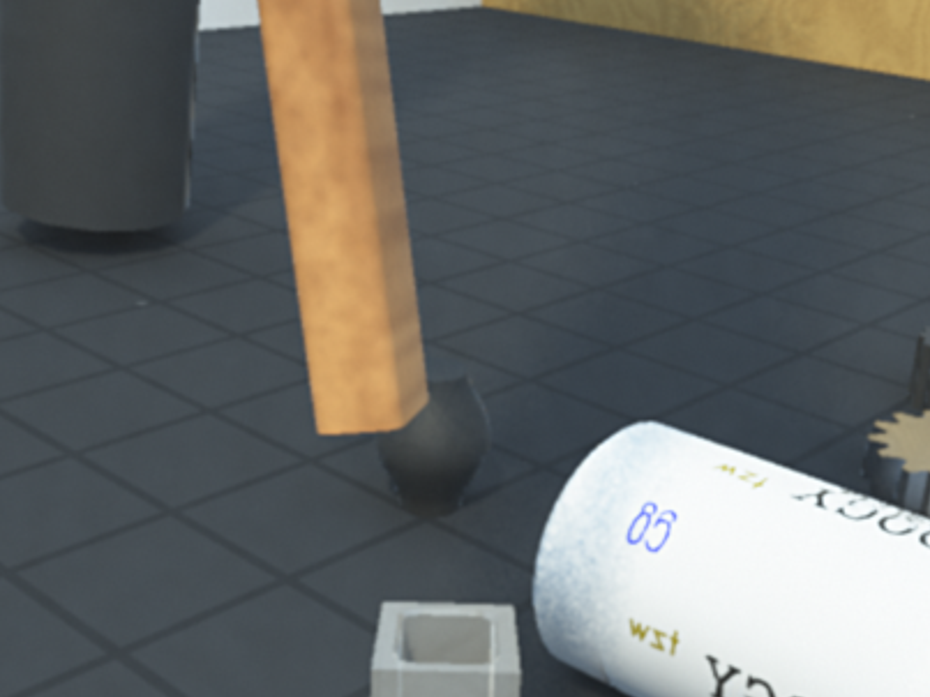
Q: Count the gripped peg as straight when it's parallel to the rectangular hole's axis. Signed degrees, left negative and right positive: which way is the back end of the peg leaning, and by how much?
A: -8.3°
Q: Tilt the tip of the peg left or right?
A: Left
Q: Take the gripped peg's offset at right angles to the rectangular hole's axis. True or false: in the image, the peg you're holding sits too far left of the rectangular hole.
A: True
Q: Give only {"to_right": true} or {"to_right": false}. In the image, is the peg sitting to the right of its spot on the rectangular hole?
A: {"to_right": false}
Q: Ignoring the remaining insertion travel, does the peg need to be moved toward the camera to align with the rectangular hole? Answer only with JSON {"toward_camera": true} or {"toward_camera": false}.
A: {"toward_camera": true}
